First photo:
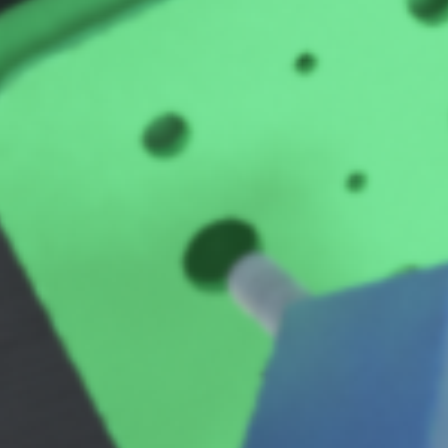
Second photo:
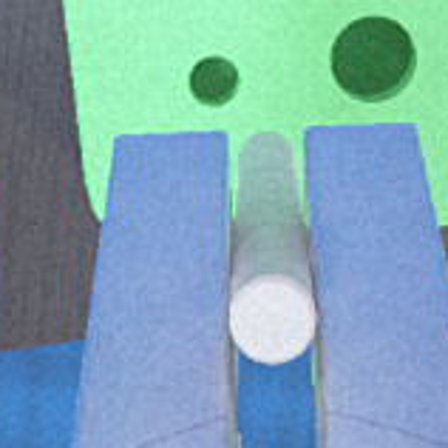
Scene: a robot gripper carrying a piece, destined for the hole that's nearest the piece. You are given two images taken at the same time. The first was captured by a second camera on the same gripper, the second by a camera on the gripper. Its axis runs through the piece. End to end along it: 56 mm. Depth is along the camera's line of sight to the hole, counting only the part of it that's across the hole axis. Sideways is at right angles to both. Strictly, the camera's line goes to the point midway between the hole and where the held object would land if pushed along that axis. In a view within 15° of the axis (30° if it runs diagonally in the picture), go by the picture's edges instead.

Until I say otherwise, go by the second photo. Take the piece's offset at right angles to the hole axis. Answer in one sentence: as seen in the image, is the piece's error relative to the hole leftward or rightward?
Its error is rightward.
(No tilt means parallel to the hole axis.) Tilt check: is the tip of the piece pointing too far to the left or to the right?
right
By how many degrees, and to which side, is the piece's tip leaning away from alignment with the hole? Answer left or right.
2.9 degrees, right
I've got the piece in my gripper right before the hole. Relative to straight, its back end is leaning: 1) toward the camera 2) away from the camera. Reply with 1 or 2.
1
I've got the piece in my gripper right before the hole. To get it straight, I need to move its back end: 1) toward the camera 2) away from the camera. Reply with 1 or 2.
2
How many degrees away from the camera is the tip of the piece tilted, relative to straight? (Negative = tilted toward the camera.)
8.5°
